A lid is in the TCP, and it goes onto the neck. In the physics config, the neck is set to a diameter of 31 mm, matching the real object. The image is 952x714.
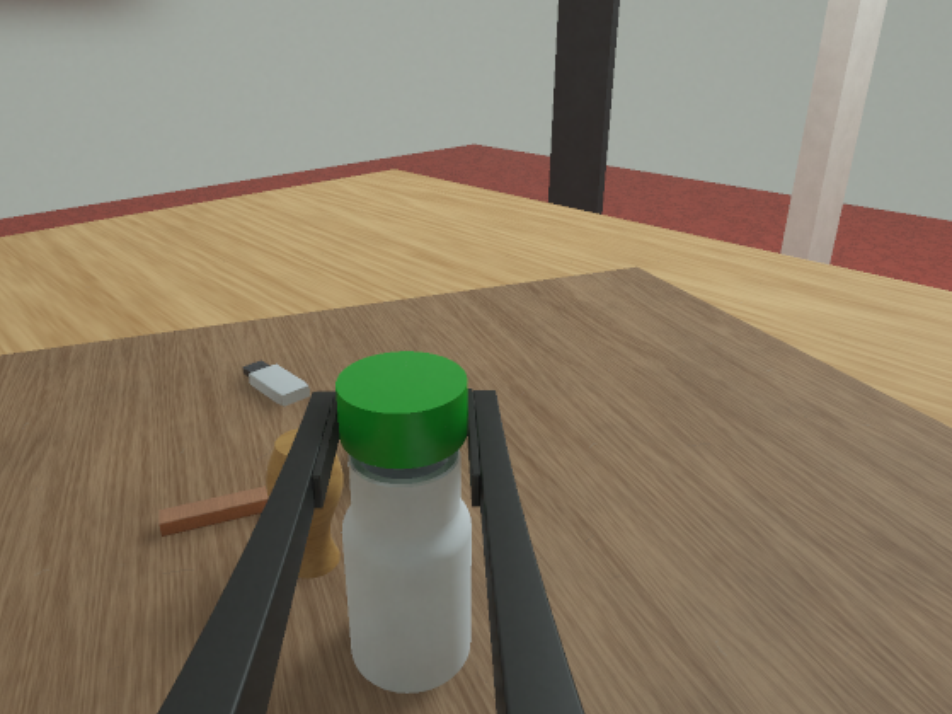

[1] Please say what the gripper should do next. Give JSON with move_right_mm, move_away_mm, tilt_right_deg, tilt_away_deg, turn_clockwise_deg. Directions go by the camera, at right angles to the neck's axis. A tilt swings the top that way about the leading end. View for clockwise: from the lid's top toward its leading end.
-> {"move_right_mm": 0.0, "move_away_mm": 0.0, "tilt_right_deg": 0, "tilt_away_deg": 0, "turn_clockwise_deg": 0}
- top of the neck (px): (404,451)
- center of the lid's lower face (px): (403,432)
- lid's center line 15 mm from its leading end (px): (402,383)
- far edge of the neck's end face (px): (403,423)
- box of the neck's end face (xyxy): [350, 423, 458, 484]
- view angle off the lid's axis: 58 degrees
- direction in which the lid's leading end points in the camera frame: [0.01, 0.92, 0.39]
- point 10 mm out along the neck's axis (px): (403,420)
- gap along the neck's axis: 6.1 mm
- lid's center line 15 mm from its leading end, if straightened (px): (402,383)
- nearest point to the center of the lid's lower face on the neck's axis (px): (403,432)
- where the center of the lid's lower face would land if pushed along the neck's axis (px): (404,451)
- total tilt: 0 degrees
